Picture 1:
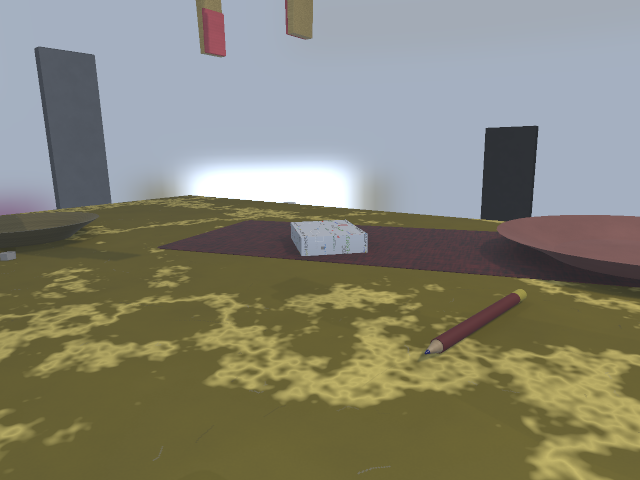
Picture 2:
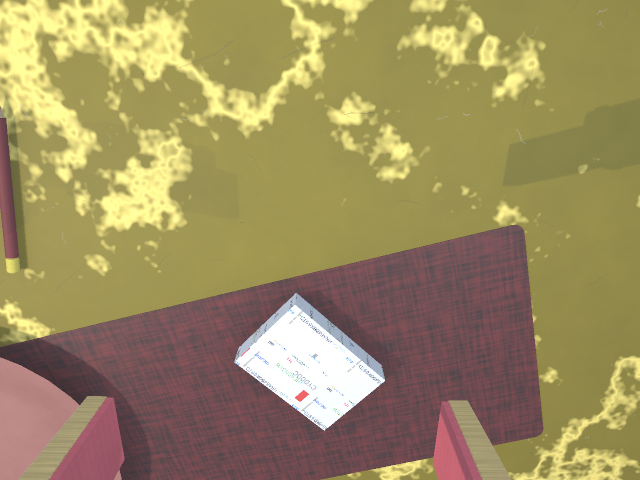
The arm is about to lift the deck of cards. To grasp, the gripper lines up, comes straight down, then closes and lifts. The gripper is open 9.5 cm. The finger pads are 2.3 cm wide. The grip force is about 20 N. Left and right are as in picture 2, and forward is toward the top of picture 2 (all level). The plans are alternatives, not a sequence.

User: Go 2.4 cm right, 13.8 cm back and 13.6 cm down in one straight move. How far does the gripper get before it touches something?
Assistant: All the way

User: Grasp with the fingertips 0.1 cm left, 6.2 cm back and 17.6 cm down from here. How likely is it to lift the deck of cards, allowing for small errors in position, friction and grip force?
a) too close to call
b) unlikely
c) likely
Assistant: b

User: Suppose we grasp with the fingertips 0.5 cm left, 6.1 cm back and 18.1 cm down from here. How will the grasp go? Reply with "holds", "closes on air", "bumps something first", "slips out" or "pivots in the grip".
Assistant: slips out

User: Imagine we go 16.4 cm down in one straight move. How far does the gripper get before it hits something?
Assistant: All the way

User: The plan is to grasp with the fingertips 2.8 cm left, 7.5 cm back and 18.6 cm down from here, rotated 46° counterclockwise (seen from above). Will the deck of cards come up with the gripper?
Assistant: Yes.

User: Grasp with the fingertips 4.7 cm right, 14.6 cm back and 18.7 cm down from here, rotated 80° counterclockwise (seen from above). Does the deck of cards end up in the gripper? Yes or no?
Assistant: No

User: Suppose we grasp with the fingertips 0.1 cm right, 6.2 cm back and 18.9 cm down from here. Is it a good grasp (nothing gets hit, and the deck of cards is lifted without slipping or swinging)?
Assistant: No

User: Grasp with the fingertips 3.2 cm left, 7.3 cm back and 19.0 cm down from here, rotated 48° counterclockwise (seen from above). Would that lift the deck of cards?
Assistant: Yes.

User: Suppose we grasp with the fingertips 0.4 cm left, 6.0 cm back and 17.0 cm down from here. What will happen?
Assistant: The fingers miss it, and close on air.

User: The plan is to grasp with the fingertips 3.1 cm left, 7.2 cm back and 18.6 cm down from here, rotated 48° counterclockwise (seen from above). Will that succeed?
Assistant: Yes
